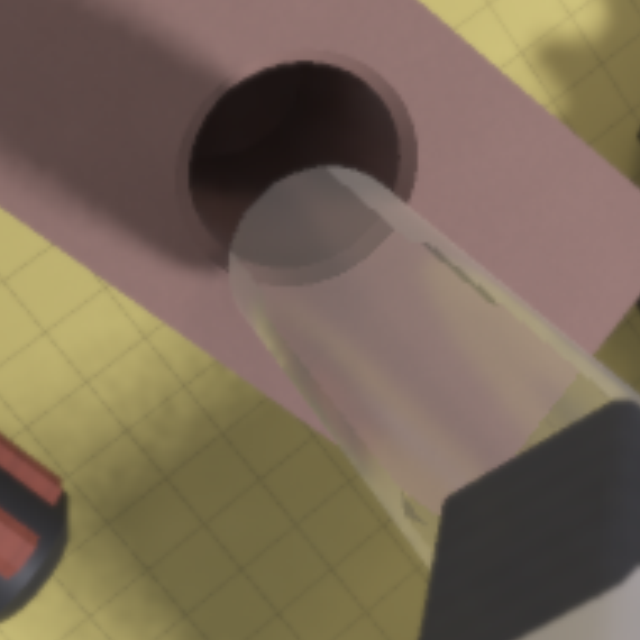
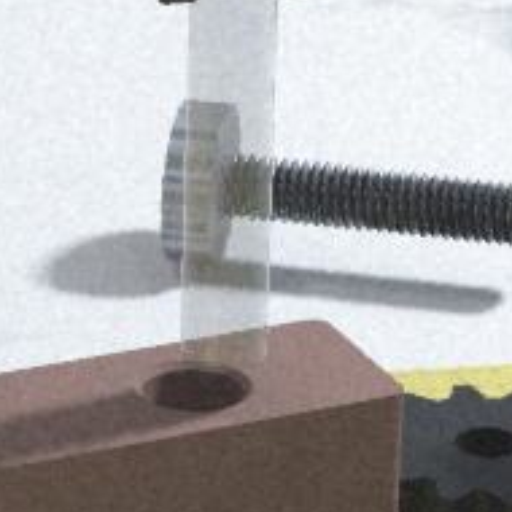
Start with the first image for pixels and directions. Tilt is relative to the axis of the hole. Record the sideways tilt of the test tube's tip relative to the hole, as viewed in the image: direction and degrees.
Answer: Left, 2°

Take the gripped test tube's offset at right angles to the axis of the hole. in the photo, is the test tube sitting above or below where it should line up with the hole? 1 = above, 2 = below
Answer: 2

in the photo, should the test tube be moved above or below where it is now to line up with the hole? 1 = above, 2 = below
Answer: 1

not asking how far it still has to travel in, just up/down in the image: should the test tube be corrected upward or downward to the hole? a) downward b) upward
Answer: b
